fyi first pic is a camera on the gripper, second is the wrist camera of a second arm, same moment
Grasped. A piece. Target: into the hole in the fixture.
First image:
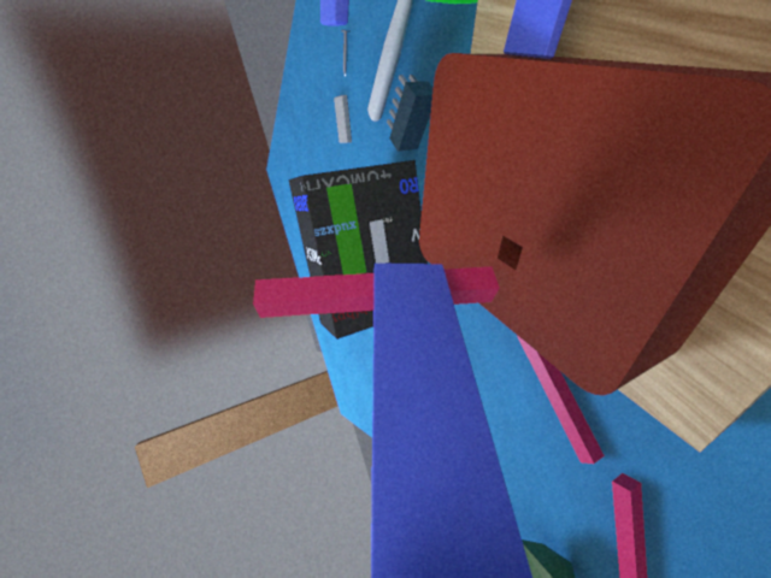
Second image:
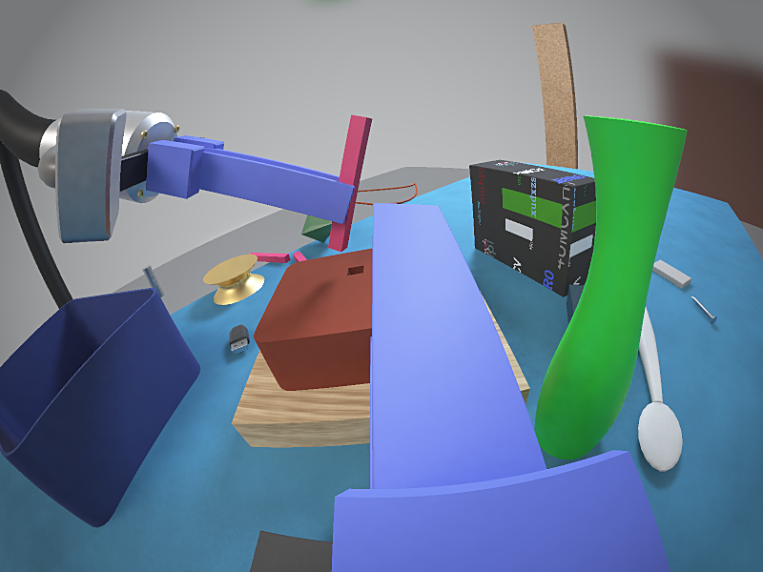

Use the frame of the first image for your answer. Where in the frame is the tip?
[491, 284]
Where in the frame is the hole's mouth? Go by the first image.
[509, 252]
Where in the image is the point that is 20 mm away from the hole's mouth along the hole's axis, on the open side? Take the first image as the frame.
[465, 266]
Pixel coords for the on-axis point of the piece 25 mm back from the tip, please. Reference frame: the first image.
[417, 289]
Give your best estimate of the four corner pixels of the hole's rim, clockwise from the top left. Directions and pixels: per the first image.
[502, 235], [523, 247], [516, 270], [497, 258]
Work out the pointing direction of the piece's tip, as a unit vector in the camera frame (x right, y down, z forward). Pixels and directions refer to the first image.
[0.99, -0.06, 0.11]
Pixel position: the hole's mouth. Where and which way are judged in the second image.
[355, 270]
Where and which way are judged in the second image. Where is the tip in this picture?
[337, 247]
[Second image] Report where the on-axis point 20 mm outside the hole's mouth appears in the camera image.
[348, 239]
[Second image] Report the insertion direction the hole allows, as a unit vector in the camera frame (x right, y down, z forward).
[0.17, 0.85, 0.50]
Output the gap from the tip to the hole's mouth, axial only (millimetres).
14
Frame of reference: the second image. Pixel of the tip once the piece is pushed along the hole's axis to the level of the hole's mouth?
[343, 269]
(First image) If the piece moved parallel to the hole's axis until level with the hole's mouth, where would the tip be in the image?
[522, 273]
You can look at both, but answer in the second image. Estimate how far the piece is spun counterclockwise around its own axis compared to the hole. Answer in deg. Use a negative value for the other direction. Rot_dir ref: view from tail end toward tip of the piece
-20
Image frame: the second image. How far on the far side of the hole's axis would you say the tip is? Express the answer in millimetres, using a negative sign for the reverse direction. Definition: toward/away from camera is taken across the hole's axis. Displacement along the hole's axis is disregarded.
+6
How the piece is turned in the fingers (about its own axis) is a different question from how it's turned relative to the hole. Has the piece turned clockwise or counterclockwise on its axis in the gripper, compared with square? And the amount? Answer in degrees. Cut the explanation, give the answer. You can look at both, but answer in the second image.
21° clockwise
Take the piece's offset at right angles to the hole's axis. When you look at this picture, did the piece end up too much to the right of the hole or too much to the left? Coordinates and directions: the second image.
left
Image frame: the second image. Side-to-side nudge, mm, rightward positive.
7 mm
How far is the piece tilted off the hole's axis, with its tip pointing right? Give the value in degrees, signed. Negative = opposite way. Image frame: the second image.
-21
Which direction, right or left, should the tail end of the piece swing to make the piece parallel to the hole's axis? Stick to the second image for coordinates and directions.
Left
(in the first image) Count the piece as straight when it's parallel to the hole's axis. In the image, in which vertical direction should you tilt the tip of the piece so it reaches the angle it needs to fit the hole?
Up
